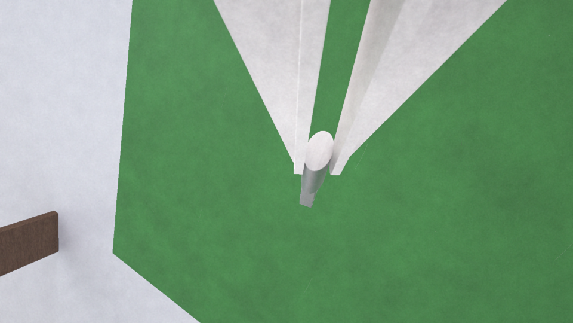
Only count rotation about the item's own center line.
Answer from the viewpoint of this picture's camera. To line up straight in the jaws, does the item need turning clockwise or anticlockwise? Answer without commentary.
Anticlockwise
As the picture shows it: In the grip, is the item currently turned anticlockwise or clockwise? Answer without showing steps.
Clockwise
